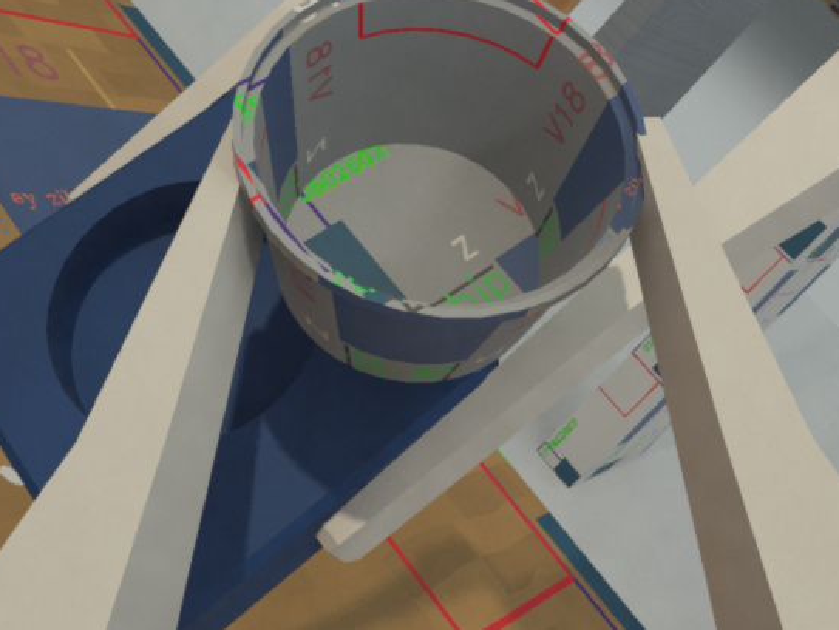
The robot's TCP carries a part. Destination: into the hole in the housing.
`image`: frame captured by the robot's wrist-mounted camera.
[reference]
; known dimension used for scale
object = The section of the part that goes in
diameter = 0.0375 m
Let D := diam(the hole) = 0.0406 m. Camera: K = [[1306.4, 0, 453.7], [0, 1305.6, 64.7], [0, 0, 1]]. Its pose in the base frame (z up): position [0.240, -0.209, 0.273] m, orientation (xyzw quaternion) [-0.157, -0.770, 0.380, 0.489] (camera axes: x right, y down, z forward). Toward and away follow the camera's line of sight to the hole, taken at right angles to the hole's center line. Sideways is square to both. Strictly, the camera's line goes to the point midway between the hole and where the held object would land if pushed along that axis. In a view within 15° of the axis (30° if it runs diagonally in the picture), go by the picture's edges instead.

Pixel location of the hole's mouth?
[185, 305]
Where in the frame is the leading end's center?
[412, 254]
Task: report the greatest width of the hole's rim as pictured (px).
288
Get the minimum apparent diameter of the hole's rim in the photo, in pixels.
252
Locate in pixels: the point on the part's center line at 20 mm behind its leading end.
[432, 175]
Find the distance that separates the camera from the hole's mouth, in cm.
19.7 cm
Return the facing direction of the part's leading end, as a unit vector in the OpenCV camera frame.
[-0.15, 0.61, 0.78]
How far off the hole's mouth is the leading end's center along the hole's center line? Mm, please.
12.2 mm
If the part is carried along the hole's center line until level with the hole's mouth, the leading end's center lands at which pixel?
[418, 287]
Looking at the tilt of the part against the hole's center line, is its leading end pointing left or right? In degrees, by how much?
13 degrees left
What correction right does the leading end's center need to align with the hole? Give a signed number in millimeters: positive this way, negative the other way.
-32.0
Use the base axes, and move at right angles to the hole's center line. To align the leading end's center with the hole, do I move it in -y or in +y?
-y
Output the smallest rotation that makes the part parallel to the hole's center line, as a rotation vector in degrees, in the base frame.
[1, 13, -1]
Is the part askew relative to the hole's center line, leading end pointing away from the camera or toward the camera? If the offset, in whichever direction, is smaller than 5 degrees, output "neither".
neither
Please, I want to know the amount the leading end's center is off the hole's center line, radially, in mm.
33.9
